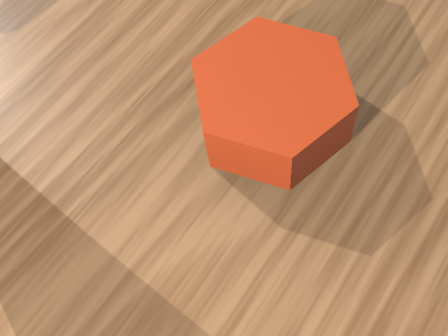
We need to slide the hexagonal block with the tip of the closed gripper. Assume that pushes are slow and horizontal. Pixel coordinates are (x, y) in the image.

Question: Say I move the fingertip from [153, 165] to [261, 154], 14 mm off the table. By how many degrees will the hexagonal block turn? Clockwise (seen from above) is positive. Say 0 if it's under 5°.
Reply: -28
